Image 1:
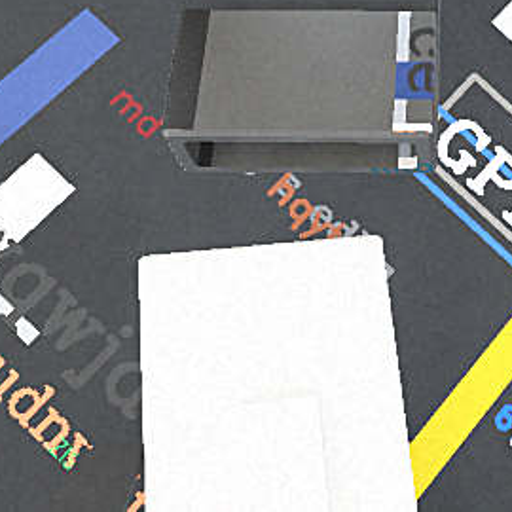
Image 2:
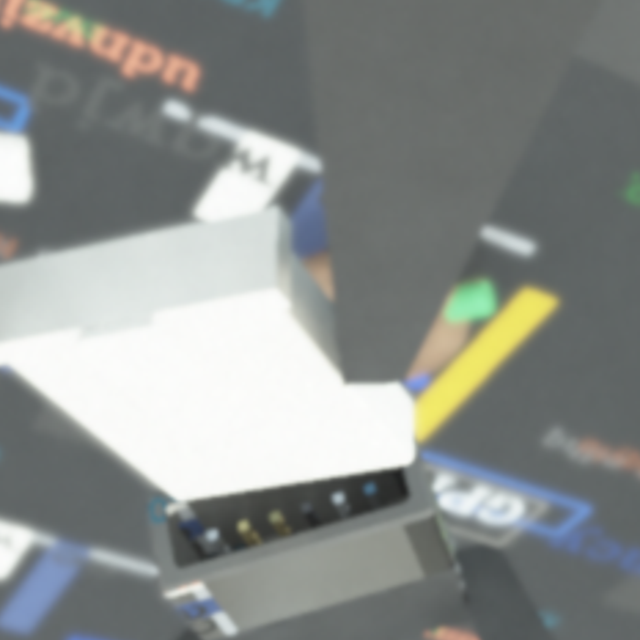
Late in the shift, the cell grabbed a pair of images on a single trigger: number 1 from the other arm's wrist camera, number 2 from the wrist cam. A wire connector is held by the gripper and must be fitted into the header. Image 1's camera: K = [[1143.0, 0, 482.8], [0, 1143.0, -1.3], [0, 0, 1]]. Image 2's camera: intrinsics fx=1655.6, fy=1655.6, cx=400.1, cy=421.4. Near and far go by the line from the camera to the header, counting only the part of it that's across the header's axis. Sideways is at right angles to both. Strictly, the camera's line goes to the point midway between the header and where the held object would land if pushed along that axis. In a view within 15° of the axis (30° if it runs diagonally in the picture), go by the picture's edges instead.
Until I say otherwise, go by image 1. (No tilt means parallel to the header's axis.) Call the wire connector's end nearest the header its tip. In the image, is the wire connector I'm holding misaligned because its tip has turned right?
No
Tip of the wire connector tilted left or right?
Left
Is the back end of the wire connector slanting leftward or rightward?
It slants rightward.
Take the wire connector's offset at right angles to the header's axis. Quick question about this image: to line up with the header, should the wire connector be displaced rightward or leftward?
It should be displaced rightward.
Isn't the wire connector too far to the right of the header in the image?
No
